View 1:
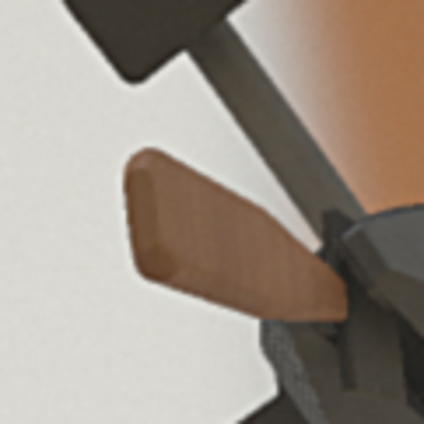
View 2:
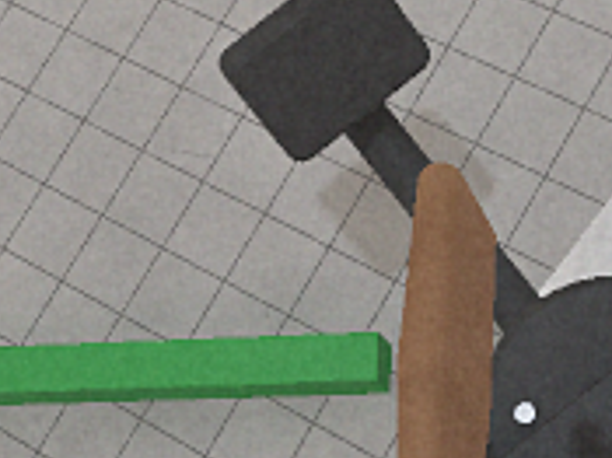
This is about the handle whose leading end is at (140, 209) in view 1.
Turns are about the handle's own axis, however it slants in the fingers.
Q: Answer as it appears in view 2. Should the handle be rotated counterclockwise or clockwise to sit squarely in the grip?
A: clockwise
